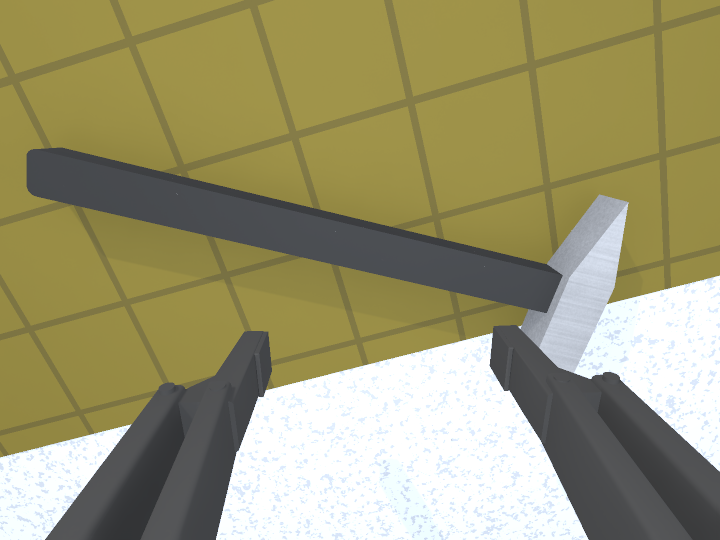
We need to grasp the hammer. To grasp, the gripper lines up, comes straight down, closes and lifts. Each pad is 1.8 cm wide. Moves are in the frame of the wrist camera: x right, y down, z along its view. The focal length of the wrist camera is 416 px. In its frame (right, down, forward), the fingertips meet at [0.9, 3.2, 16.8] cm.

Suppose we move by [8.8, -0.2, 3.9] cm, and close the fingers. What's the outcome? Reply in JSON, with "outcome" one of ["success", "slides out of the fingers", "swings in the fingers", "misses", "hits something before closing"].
{"outcome": "success"}

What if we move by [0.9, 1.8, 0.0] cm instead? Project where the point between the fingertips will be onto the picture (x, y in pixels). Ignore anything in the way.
[402, 393]

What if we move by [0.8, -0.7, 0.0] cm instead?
[399, 330]

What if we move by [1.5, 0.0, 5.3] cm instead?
[405, 329]

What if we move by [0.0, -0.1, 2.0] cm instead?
[378, 338]

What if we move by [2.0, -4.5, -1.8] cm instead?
[440, 233]

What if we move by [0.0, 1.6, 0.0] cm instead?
[381, 387]

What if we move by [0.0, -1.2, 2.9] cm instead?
[378, 312]
